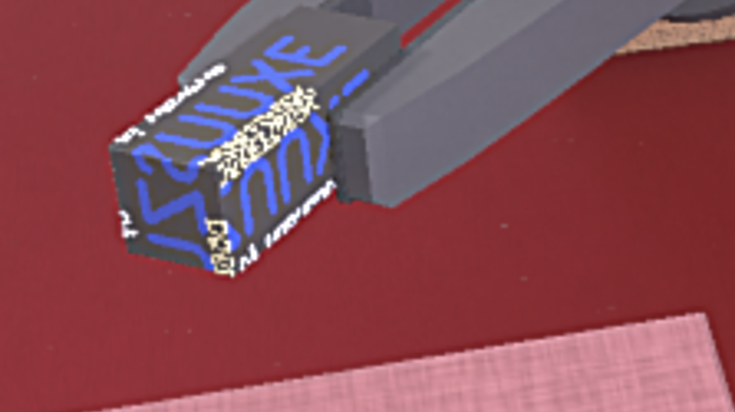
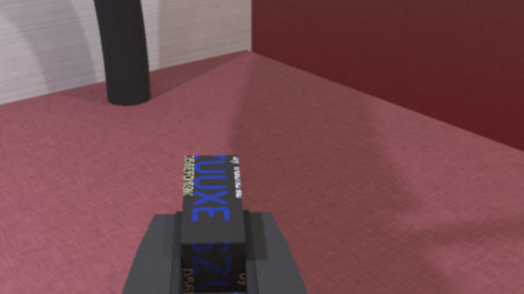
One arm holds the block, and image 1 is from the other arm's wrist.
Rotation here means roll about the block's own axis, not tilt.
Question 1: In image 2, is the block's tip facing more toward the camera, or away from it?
Away
